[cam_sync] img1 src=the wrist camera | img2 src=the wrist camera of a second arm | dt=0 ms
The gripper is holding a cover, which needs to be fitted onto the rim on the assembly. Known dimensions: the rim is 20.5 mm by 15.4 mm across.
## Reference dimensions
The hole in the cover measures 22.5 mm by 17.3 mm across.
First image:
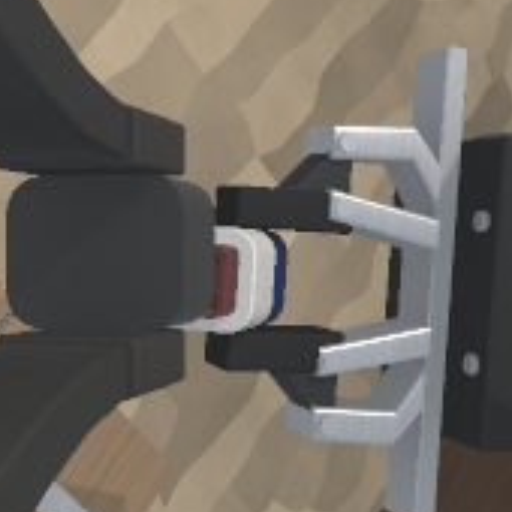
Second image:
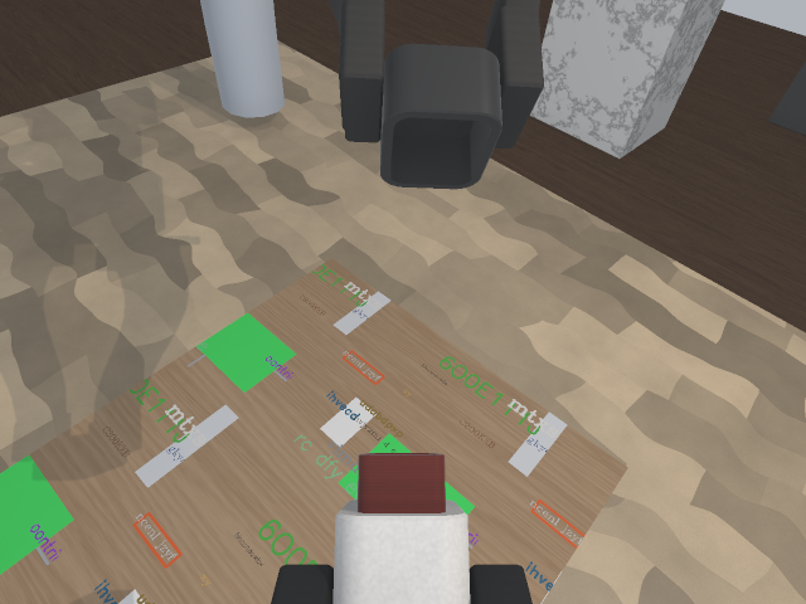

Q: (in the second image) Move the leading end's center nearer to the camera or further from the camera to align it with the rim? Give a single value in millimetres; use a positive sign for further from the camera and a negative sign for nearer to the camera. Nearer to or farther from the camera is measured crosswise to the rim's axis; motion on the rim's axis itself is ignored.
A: 13.7
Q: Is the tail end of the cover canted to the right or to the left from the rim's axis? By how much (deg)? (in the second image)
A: right, 0.2°
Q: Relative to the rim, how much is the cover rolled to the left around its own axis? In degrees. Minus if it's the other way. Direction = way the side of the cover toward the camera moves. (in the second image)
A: -4.1
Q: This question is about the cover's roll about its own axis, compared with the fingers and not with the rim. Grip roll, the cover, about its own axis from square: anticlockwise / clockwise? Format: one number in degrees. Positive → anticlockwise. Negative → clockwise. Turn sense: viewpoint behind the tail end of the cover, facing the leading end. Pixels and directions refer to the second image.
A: 0.0
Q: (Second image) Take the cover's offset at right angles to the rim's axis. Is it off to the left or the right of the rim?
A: right
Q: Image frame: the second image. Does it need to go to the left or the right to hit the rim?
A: left
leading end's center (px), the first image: (132, 252)
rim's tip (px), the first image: (176, 278)
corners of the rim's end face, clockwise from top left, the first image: (133, 238), (226, 245), (221, 319), (128, 311)
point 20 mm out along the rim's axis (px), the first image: (138, 281)
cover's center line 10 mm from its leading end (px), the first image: (103, 252)
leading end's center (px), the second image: (436, 155)
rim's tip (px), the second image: (401, 454)
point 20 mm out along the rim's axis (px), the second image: (401, 351)
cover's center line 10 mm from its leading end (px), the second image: (435, 110)
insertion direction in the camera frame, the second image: [0.00, 0.97, -0.24]
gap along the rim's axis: 55.9 mm
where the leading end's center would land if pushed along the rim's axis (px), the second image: (441, 455)
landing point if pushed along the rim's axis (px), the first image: (243, 251)
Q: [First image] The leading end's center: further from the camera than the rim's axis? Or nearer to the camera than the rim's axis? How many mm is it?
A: nearer, 14.7 mm
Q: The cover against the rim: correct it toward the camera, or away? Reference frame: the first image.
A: away
